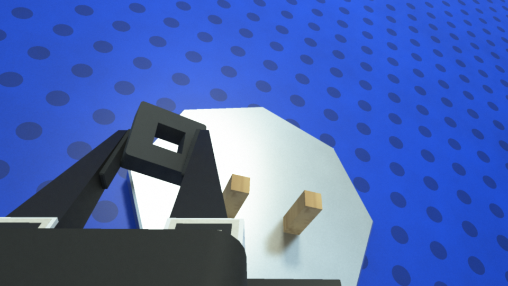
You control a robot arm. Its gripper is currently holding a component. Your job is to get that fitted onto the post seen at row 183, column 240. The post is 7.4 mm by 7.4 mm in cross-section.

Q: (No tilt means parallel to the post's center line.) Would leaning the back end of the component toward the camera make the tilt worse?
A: No
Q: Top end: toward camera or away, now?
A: away
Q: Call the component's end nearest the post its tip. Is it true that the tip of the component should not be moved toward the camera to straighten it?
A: Yes
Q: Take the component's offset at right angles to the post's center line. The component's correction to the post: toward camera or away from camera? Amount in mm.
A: Away from camera, 10.3 mm.
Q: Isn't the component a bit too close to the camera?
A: Yes
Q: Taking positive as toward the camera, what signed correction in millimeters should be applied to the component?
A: -10.3 mm
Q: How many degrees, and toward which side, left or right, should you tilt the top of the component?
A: 9 degrees, left
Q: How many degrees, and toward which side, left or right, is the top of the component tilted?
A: 9 degrees, right
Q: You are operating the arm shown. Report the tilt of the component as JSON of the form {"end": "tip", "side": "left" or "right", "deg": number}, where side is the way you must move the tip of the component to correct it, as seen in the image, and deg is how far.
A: {"end": "tip", "side": "right", "deg": 9}
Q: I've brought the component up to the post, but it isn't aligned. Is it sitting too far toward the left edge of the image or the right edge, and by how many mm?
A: The left edge, 30.2 mm
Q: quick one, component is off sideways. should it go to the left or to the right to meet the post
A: to the right
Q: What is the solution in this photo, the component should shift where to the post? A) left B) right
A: B
